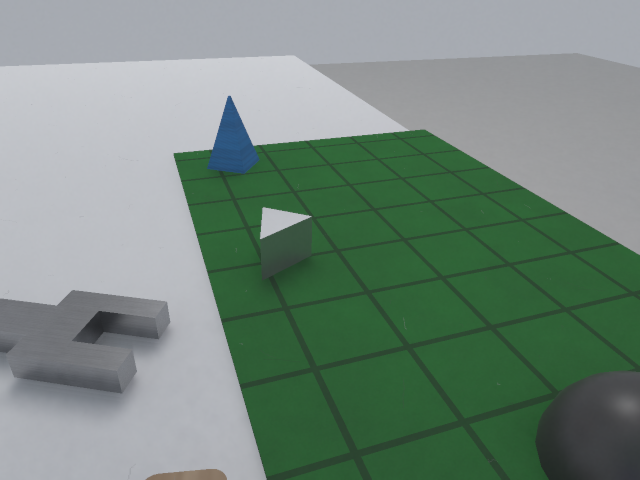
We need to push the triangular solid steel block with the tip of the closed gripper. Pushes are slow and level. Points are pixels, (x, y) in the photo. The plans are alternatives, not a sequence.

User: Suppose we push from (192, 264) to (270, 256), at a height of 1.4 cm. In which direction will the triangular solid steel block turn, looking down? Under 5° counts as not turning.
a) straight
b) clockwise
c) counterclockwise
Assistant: c

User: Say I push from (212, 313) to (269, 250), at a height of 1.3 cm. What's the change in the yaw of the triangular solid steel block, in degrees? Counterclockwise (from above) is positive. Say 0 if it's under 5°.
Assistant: 0

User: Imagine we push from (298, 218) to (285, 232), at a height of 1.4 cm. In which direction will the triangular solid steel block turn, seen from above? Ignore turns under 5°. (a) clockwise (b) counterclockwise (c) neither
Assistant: c

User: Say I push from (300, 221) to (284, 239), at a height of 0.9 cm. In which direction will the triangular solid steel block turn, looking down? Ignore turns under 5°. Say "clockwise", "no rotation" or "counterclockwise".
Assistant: no rotation

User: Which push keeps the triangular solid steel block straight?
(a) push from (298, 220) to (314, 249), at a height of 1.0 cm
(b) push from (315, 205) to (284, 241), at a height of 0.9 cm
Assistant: (b)

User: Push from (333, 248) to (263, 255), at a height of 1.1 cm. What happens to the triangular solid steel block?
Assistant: It slides, and turns clockwise by about 25° (seen from above).

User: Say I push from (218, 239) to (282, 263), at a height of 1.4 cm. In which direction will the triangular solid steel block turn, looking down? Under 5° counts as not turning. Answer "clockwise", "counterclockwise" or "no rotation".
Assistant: counterclockwise

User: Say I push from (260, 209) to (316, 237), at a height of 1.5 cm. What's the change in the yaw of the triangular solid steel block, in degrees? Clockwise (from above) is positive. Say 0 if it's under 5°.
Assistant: 20

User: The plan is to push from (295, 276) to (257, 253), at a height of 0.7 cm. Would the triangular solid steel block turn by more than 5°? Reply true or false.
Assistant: true
